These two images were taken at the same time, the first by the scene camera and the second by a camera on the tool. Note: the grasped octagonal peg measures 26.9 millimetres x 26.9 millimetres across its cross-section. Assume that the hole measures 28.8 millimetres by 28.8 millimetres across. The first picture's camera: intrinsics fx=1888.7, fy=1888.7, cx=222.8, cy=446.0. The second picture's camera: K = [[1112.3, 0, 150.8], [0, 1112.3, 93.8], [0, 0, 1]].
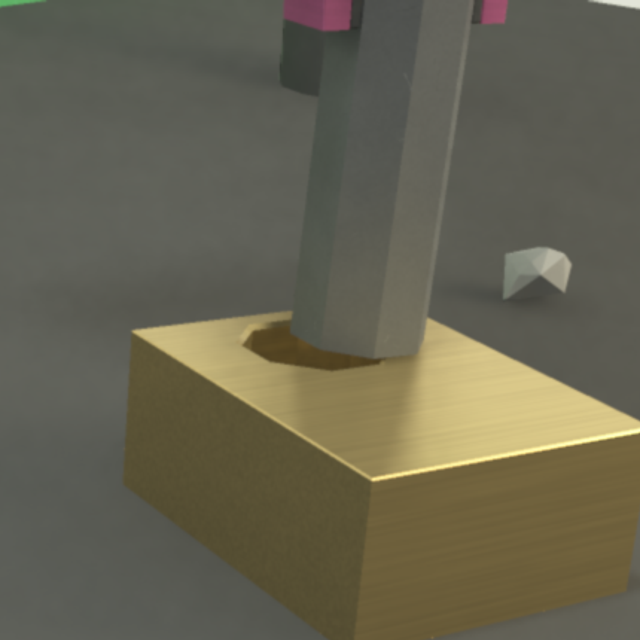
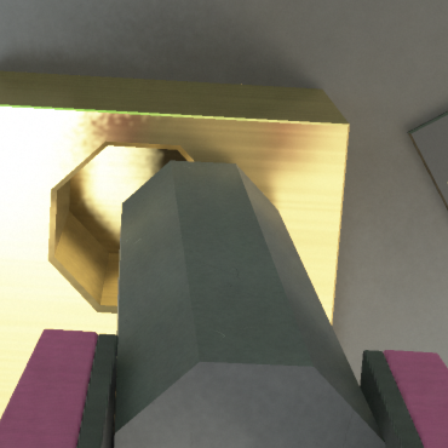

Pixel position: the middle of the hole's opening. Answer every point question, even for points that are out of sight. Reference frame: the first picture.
[314, 343]

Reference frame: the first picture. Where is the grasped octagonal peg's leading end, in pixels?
[357, 336]

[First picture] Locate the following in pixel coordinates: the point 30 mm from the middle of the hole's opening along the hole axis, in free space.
[328, 203]

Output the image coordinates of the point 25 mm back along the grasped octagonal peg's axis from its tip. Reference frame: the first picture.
[372, 220]

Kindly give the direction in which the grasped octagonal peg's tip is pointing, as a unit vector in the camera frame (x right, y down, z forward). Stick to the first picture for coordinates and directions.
[-0.10, 0.93, 0.35]

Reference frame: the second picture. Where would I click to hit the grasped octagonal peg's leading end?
[198, 237]

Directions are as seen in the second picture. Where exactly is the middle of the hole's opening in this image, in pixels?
[138, 230]

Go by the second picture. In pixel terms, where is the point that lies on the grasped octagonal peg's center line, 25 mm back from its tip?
[208, 289]

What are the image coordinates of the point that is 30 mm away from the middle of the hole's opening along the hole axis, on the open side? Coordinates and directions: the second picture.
[132, 291]

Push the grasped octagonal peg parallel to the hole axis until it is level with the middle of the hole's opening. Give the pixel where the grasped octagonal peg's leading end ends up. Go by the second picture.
[198, 236]

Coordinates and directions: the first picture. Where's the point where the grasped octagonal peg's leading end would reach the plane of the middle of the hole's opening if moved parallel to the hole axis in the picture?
[357, 339]

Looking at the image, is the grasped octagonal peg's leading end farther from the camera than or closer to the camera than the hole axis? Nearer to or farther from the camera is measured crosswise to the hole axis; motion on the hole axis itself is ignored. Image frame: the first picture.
farther

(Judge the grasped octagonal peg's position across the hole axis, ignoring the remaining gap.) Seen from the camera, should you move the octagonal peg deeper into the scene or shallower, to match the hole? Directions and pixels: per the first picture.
Shallower

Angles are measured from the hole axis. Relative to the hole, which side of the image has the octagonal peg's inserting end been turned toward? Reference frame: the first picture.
Left

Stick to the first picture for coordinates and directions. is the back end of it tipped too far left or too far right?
right

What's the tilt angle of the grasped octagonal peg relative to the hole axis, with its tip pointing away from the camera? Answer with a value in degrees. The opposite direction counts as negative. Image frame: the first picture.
-1.2

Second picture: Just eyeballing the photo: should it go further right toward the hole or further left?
It should go further left.

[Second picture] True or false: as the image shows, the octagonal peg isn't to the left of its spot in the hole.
True
